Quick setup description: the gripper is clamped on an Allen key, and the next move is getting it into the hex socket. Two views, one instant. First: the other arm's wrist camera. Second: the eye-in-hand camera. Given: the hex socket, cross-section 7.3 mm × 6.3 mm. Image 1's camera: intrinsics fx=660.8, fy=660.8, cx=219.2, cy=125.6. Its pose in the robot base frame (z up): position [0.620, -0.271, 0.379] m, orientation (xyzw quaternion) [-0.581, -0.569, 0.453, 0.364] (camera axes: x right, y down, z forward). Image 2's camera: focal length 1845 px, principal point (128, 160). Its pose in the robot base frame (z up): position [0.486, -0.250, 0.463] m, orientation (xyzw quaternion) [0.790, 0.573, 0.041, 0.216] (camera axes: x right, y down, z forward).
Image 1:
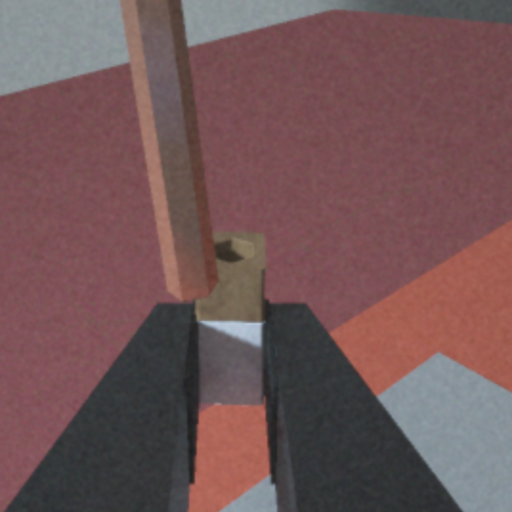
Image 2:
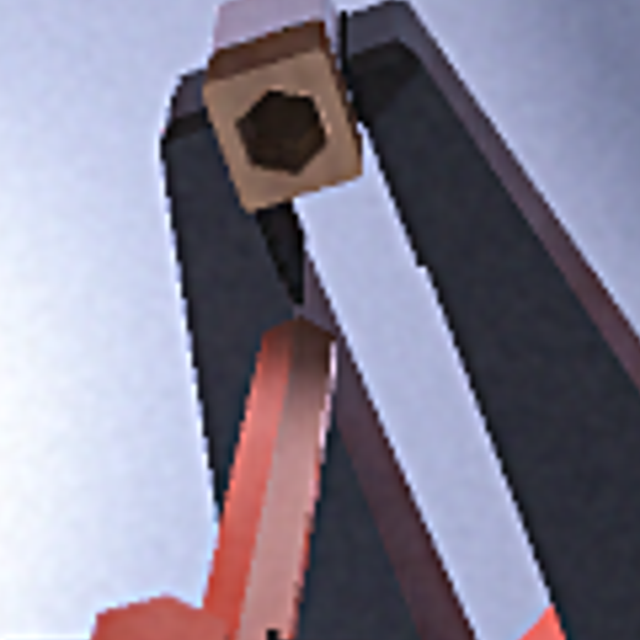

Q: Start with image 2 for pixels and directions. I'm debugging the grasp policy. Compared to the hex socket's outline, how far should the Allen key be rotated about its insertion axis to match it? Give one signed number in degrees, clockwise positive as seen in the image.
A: -18°
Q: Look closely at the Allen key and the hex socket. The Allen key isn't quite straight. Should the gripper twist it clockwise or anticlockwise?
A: anticlockwise
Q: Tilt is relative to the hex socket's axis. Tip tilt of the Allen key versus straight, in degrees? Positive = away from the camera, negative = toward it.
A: -3°
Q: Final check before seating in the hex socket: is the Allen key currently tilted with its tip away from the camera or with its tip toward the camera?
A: It is tilted with its tip 3° toward the camera.
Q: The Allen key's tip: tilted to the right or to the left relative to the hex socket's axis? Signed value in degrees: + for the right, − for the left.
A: 5
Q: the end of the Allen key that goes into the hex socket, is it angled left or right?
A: right
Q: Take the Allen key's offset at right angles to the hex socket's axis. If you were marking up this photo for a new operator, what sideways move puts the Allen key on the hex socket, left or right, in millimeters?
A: Left, 1.8 mm
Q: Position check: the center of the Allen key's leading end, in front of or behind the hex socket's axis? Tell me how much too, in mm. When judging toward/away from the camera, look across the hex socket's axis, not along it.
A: Behind, 16.9 mm
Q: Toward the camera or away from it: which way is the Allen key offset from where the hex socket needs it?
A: Away
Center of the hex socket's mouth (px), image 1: (231, 249)
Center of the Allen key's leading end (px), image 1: (193, 288)
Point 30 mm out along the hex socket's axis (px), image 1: (229, 52)
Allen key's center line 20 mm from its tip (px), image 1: (171, 139)
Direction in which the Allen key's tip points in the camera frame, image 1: [0.11, 0.93, 0.34]
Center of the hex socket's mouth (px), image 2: (283, 132)
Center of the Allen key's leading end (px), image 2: (300, 348)
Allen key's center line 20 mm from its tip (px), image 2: (273, 489)
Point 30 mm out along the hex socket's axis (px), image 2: (275, 290)
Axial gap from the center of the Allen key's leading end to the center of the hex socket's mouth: 3.7 mm
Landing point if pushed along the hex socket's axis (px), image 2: (300, 328)
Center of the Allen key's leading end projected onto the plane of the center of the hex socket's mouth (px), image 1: (194, 313)
